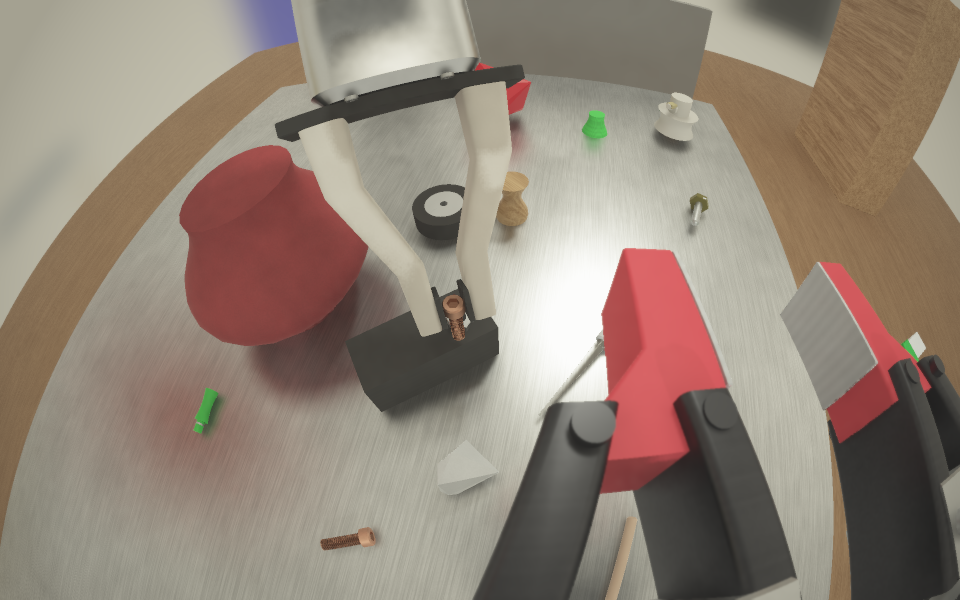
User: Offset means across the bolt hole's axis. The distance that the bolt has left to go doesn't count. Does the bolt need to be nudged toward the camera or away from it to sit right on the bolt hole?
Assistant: Away from it
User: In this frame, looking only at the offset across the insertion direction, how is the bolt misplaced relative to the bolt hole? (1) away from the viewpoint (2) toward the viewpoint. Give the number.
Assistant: 2
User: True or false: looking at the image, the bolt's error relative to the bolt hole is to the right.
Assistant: False
